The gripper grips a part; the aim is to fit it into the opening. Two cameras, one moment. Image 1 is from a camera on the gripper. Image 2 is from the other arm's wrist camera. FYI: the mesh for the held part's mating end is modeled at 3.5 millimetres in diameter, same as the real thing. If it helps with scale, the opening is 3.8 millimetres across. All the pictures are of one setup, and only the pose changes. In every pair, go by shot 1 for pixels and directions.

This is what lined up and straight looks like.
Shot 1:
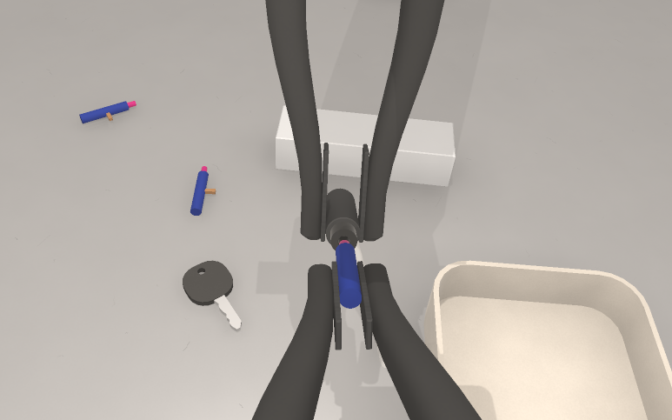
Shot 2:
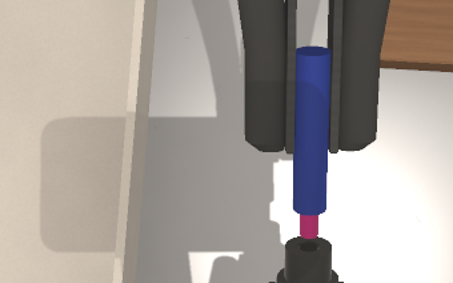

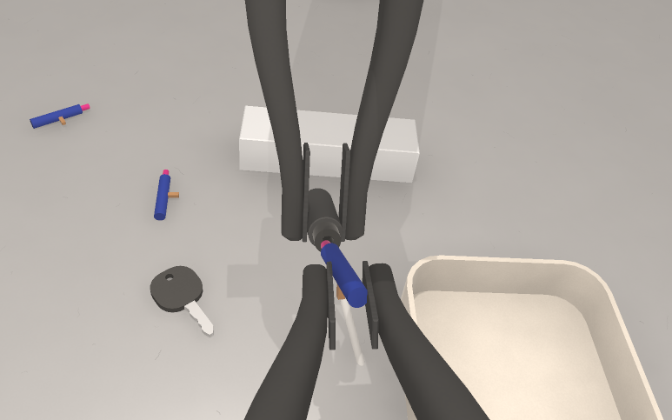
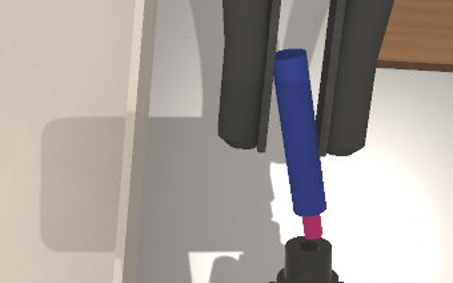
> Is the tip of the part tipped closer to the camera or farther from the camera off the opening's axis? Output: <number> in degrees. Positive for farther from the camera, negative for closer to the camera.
-2
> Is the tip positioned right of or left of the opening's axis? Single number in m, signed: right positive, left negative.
-0.0010
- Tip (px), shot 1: (325, 245)
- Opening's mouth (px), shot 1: (327, 241)
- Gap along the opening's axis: 0.0022 m

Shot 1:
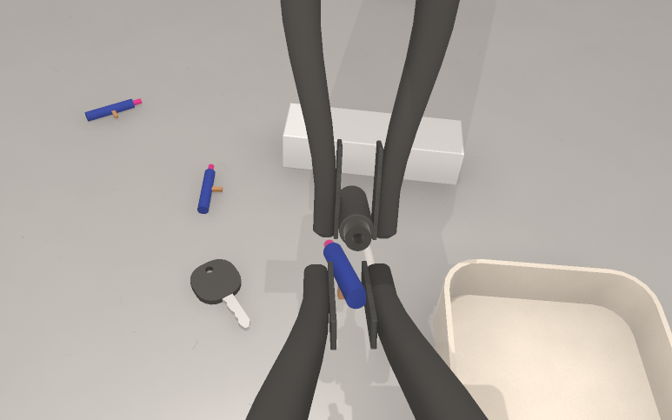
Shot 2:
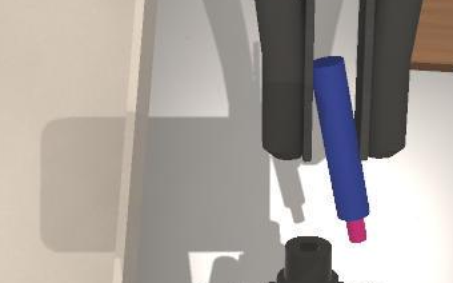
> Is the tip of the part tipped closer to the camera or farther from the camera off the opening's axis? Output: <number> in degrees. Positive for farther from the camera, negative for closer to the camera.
-2
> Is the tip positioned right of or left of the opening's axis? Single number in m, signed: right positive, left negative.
-0.0097
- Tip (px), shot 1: (328, 244)
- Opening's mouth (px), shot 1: (357, 238)
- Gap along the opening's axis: 0.0005 m
